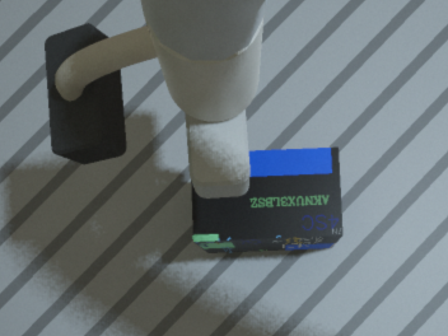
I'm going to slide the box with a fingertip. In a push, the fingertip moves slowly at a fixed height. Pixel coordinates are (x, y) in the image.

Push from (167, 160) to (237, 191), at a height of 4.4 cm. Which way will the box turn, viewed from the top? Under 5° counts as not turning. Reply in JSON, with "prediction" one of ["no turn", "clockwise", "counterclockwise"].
{"prediction": "no turn"}
